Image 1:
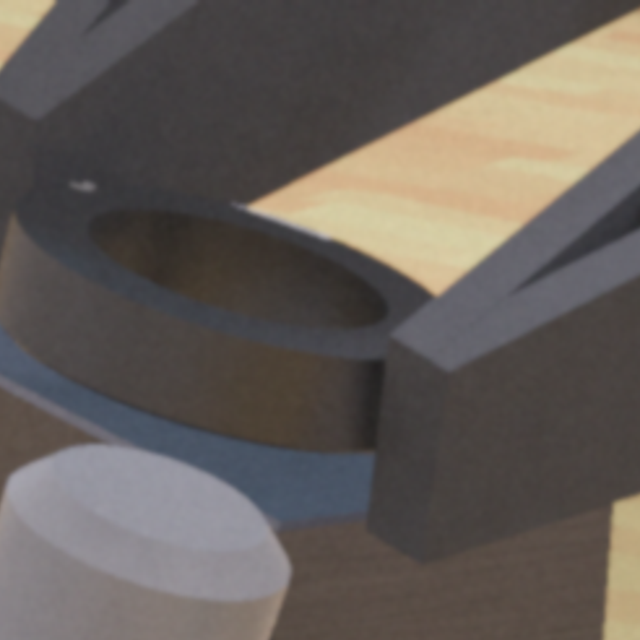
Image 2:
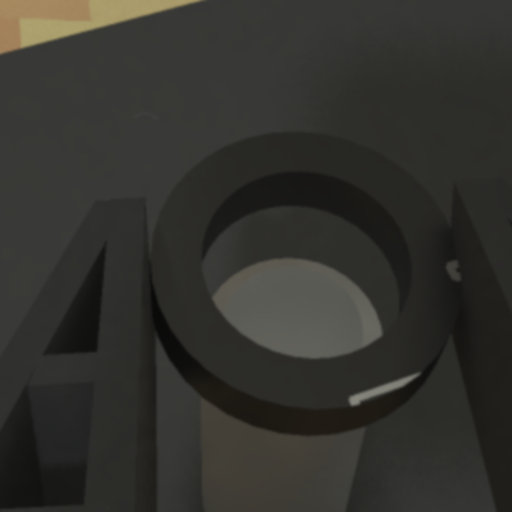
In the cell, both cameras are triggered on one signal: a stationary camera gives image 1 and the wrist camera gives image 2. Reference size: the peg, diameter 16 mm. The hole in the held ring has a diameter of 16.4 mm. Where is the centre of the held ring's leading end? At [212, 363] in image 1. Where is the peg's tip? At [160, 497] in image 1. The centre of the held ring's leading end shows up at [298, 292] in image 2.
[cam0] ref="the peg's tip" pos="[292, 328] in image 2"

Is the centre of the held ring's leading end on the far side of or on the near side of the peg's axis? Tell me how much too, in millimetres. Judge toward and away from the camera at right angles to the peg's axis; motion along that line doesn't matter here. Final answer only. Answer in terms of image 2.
Near side, 0.8 mm
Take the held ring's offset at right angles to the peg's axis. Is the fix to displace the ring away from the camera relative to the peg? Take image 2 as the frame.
Yes
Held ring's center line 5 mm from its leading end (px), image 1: [237, 275]
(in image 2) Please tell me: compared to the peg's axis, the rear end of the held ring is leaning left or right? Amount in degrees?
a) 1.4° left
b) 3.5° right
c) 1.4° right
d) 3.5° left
b
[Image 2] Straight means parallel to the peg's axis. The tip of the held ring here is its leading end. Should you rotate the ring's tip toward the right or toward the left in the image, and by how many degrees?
Toward the right, 3.5°
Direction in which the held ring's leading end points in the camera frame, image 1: [-0.29, 0.88, 0.39]
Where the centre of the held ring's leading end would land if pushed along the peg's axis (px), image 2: [293, 336]
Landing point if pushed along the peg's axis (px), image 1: [168, 495]
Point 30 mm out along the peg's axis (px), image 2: [315, 128]
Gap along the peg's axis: 7.9 mm
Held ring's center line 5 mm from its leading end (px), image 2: [306, 262]
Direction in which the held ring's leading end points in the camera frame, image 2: [-0.05, 0.61, 0.79]
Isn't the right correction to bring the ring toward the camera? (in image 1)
Yes
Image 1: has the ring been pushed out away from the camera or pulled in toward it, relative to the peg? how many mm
pushed out away from the camera, 0.7 mm
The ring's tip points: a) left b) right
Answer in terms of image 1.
b
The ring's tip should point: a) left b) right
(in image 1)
a
